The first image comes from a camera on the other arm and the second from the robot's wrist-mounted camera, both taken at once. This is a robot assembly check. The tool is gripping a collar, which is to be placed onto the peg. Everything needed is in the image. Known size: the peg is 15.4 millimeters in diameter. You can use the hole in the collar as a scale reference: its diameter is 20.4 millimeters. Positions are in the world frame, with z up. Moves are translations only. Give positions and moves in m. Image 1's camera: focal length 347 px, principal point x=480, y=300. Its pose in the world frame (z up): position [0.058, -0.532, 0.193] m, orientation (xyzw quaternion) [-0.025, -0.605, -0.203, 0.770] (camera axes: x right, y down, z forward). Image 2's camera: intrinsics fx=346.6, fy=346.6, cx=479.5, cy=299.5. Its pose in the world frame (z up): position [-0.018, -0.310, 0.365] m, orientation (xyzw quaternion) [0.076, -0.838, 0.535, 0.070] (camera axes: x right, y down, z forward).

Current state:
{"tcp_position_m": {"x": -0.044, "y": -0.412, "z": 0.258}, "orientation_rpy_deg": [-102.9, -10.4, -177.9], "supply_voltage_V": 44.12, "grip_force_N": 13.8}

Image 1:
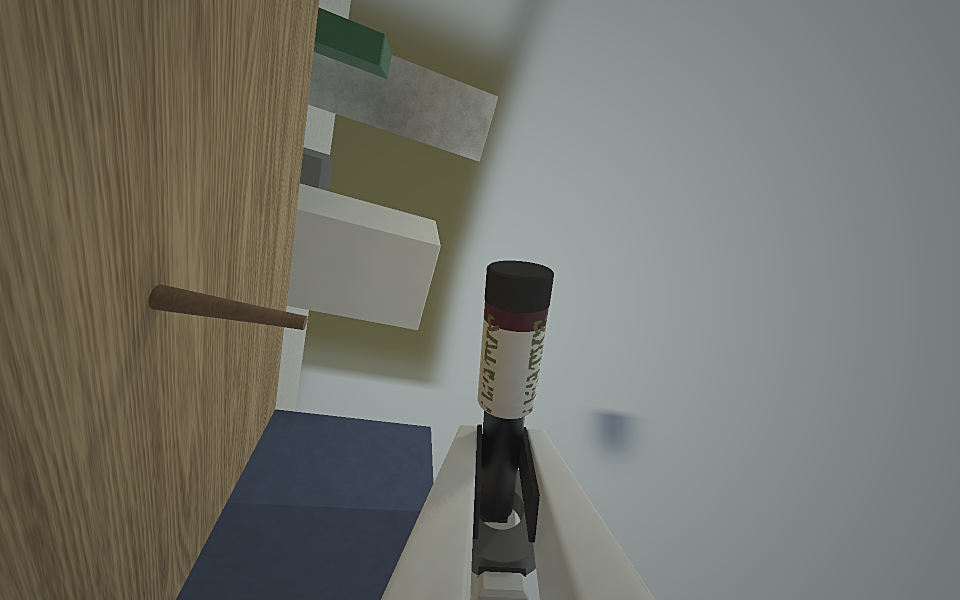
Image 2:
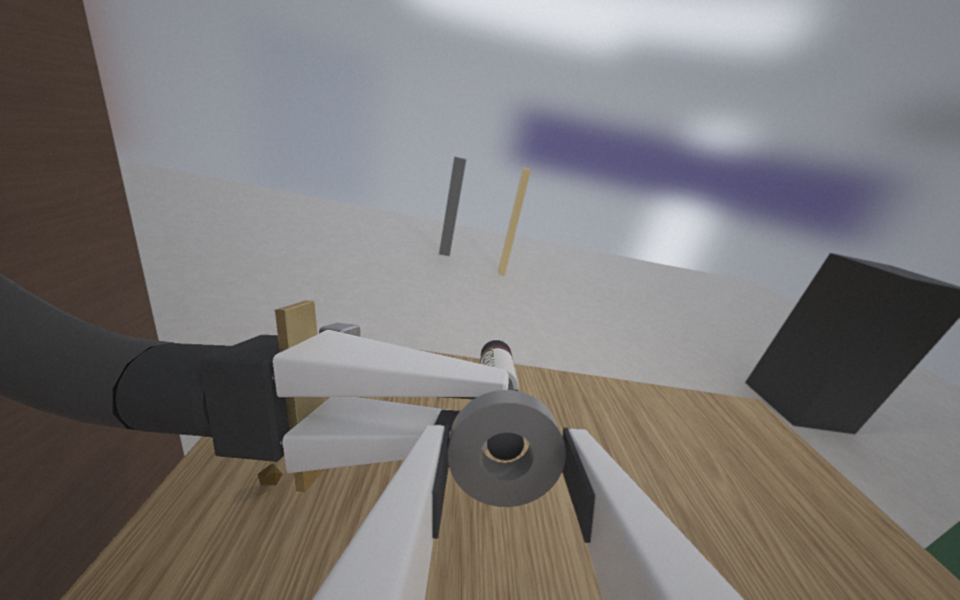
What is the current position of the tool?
{"x": -0.044, "y": -0.412, "z": 0.258}
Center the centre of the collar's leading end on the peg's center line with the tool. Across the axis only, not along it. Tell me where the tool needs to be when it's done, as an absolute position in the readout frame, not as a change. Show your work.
Now at {"x": -0.044, "y": -0.412, "z": 0.258}
Move by {"x": -0.001, "y": 0.000, "z": -0.002}
x: -0.044 - 0.001 = -0.045
y: -0.412 + 0.000 = -0.412
z: 0.258 - 0.002 = 0.256
Answer: {"x": -0.045, "y": -0.412, "z": 0.256}
